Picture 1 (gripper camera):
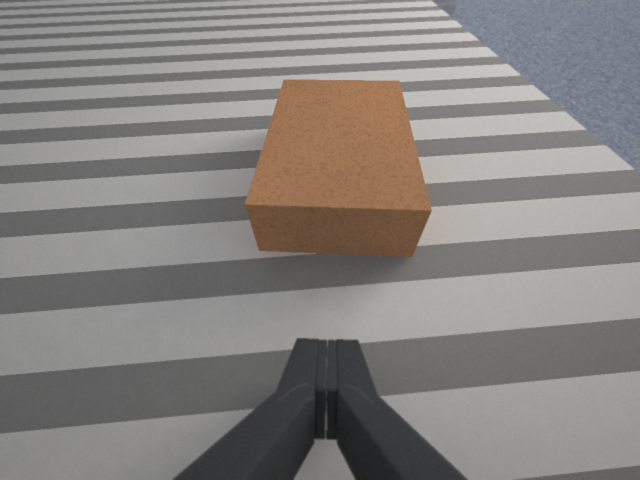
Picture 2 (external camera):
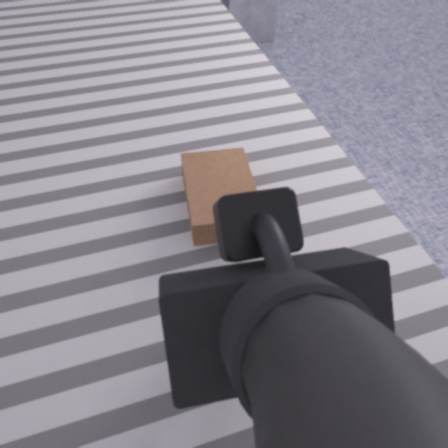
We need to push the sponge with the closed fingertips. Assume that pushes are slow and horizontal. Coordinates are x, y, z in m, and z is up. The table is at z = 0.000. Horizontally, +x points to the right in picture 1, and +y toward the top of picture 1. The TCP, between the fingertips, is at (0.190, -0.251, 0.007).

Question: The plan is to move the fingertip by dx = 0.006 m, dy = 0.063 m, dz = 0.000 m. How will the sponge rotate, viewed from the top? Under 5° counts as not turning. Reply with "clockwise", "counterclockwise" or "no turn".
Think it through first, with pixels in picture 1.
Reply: The push goes from (327, 359) to (338, 209).
In picture 1, it goes mostly up.
The center of mass is at (338, 154). Projected to the push's height, it's at (337, 166).
The push's line passes through the center of mass.
Pushing up, through the center of mass, slides it with almost no turn.
Answer: no turn
